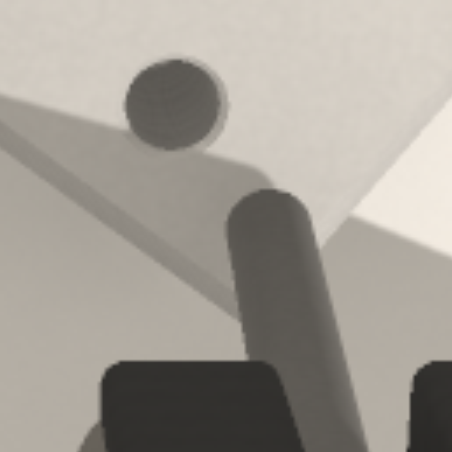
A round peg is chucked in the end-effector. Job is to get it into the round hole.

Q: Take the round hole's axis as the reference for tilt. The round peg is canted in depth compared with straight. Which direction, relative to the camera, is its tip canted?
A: Toward the camera

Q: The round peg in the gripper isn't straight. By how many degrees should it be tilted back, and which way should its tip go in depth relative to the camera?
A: 2°, tip away from the camera

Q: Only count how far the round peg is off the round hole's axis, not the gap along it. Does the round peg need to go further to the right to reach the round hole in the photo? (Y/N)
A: N

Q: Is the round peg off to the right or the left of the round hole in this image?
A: The right

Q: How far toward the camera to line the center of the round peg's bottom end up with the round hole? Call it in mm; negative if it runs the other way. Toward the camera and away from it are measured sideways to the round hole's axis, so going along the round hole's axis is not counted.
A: 9

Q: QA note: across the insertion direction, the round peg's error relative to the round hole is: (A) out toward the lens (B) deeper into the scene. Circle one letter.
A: B

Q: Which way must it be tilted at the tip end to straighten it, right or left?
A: left

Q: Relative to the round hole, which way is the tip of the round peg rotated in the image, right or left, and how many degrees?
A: Right, 4 degrees
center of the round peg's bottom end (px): (268, 228)
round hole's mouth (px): (173, 107)
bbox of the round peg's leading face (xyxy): [225, 189, 311, 267]
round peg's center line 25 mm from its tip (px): (307, 415)
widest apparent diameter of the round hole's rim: 96 px
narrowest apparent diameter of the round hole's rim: 89 px
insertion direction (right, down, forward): [0.00, -0.30, 0.96]
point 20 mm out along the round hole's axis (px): (207, 217)
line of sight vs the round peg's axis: 25 deg
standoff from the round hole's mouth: 3 mm
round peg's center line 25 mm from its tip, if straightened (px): (329, 391)
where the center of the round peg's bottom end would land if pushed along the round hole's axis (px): (263, 214)
